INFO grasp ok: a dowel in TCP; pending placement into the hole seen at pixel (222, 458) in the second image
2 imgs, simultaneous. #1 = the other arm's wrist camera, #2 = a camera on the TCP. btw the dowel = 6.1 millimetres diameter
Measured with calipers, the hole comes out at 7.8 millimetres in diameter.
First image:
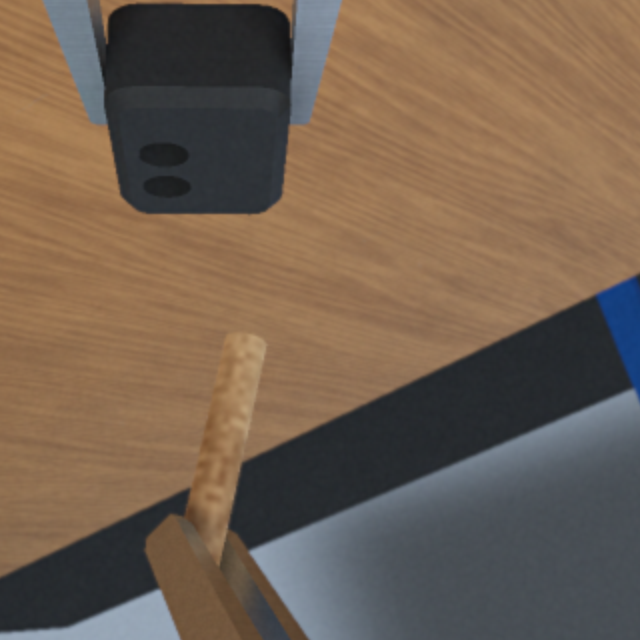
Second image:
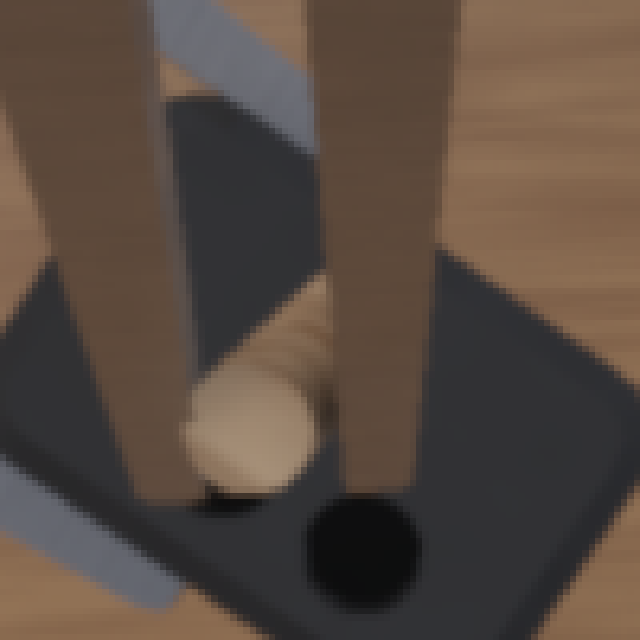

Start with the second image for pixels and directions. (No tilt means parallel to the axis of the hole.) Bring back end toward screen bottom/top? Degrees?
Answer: Toward screen top, 9°
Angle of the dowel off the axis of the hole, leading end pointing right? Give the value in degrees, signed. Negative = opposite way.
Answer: 8
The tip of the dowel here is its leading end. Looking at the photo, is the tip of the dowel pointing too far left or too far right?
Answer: It's pointing too far right.
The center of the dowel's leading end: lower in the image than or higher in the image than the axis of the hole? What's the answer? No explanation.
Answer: higher
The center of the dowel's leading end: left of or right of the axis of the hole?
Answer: right
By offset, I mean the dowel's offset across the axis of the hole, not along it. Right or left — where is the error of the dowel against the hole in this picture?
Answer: Right
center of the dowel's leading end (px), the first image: (246, 340)
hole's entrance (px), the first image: (163, 155)
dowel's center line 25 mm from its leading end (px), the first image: (209, 505)
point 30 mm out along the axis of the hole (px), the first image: (158, 340)
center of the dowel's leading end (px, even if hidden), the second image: (363, 310)
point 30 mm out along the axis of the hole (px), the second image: (198, 471)
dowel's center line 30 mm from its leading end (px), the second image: (276, 400)
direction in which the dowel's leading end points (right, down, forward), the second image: [0.11, -0.34, 0.94]
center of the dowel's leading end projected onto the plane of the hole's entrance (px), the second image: (367, 316)
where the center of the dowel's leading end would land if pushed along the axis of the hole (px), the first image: (245, 163)
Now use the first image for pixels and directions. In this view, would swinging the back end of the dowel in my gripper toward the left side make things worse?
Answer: Yes
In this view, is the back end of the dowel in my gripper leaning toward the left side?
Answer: Yes
